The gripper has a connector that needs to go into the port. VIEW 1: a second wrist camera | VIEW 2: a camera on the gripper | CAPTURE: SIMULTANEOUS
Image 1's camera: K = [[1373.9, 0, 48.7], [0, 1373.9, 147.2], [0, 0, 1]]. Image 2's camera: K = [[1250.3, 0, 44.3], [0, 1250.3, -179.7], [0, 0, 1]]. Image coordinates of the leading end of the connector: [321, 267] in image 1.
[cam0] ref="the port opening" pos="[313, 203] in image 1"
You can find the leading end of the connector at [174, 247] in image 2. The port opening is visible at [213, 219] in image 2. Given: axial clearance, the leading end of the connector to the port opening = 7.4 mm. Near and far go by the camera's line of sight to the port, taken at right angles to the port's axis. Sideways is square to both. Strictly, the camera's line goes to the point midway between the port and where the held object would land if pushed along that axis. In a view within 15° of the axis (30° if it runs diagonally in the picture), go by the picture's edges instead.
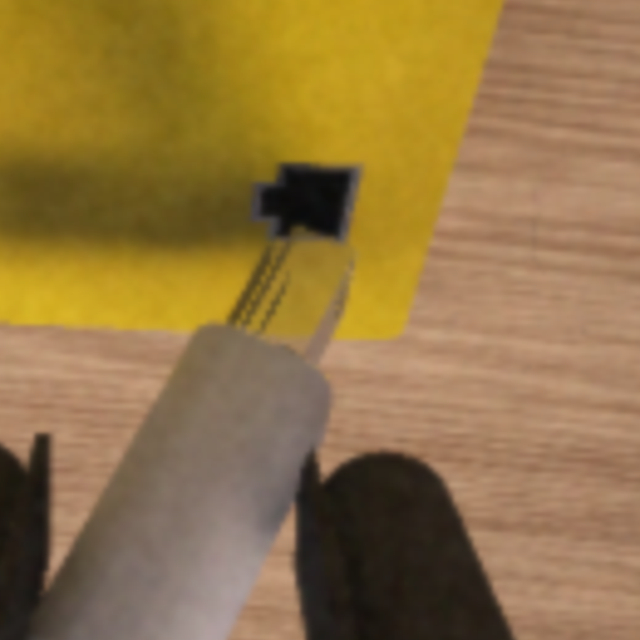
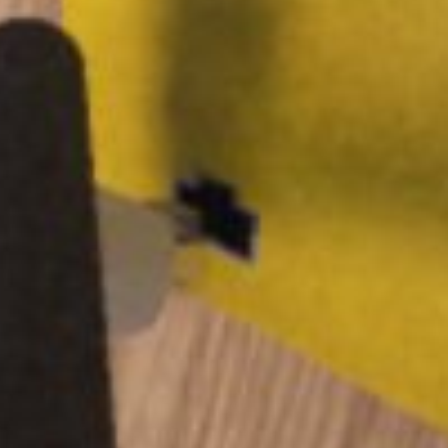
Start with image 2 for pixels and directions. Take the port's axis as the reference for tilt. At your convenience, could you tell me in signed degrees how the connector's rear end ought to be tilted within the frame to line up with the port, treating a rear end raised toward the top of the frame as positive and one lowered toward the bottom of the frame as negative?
-15°
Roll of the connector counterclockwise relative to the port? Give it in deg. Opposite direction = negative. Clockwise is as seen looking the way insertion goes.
1
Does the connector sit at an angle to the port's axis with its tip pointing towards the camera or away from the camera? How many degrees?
away, 20 degrees
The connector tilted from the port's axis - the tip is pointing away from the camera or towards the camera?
away
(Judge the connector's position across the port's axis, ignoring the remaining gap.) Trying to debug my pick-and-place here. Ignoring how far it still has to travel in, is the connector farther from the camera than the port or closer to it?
Farther
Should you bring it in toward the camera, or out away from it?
In toward the camera
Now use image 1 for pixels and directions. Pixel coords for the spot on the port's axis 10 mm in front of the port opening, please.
[318, 281]
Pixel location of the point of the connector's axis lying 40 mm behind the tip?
[146, 601]
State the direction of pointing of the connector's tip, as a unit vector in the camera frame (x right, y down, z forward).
[0.49, -0.70, 0.52]
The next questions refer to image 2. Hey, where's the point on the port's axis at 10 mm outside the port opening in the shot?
[170, 256]
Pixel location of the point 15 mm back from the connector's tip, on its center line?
[111, 255]
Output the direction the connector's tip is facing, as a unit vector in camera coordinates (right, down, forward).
[0.58, 0.20, 0.79]
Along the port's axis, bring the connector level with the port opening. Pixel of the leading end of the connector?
[205, 220]
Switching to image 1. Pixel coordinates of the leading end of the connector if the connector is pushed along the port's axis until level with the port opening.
[318, 210]
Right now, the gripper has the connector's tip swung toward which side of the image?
Right
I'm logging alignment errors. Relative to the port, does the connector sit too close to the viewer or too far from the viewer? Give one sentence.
It sits too far from the viewer.
